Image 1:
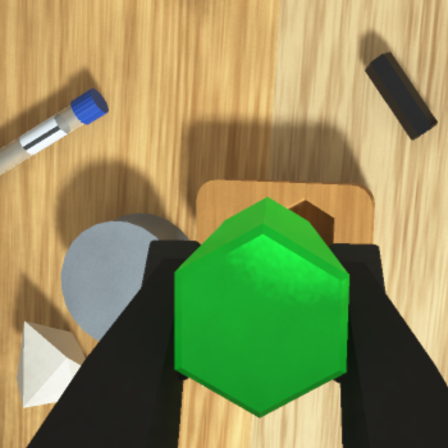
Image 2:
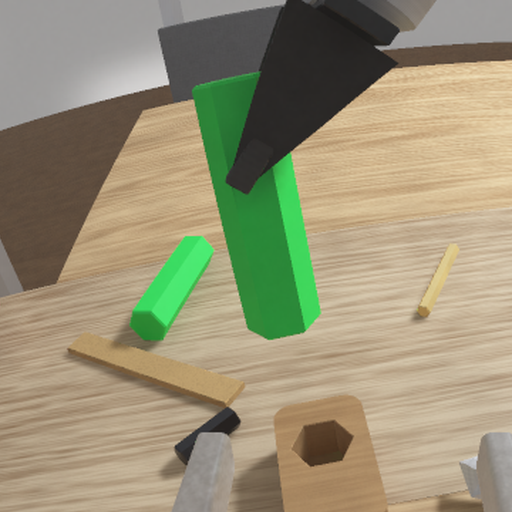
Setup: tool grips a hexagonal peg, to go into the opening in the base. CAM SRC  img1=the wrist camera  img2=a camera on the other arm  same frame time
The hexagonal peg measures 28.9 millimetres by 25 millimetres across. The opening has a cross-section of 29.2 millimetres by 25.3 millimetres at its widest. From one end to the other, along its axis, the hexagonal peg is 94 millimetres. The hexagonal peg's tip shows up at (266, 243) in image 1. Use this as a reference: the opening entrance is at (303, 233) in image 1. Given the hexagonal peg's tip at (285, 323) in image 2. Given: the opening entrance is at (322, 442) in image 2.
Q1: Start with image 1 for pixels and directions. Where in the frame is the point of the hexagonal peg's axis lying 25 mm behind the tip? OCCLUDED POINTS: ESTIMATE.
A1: (265, 255)

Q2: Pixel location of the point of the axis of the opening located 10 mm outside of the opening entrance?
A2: (299, 236)

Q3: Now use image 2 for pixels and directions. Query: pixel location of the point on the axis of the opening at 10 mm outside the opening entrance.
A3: (319, 428)

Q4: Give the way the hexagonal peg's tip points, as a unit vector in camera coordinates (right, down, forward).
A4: [0.15, 0.84, 0.52]

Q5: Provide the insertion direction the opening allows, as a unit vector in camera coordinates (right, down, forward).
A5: [0.09, 0.72, 0.69]

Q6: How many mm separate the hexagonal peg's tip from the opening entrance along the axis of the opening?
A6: 70.9 mm

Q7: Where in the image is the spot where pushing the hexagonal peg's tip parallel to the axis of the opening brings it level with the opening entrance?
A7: (311, 444)

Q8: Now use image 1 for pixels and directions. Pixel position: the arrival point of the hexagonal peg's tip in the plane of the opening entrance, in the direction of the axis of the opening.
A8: (303, 222)

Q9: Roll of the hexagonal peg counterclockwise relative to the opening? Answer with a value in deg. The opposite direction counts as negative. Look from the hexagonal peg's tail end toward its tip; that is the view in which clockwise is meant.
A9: 0.8

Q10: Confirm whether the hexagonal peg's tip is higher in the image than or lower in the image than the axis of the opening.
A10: higher

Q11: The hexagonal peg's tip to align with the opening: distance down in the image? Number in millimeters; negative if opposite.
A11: 5.0

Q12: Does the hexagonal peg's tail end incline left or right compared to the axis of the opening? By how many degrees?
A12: 12.3 degrees right

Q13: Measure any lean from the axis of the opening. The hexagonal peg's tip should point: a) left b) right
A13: b

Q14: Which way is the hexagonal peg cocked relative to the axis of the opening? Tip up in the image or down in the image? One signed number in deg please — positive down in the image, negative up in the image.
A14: 0.6

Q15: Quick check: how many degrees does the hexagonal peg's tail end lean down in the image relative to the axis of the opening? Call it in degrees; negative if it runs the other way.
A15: -0.6
